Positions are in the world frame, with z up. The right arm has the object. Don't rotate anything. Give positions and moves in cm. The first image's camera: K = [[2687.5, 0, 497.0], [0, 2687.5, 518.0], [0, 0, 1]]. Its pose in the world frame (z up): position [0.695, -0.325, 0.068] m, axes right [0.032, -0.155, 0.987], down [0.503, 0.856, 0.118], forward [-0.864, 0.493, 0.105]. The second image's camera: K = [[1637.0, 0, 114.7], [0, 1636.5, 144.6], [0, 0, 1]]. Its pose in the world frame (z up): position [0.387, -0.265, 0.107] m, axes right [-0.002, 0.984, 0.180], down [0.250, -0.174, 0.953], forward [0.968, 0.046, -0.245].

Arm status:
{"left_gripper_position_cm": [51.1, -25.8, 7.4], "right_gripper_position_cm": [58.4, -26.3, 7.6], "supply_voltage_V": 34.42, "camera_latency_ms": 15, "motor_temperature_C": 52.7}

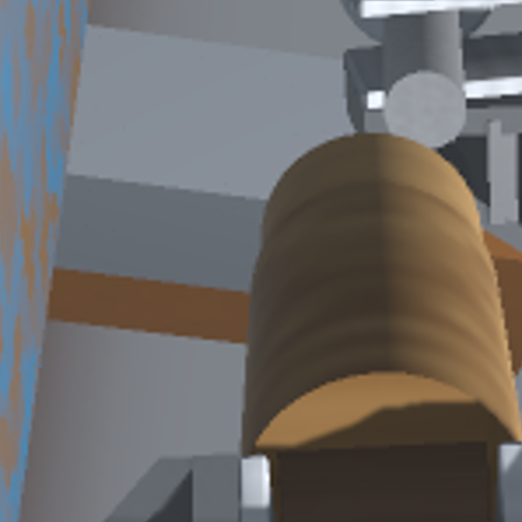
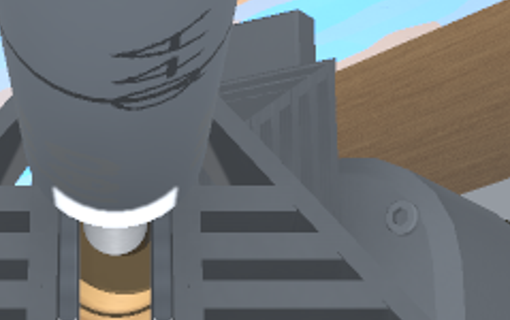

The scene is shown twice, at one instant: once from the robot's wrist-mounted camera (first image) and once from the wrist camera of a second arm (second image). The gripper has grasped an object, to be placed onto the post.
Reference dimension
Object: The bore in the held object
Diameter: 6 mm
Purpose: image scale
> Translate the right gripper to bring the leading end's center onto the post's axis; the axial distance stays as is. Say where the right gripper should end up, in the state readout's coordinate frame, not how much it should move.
[58.4, -26.4, 7.9]
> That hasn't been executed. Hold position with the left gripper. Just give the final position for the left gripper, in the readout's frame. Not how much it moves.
[51.1, -25.8, 7.4]
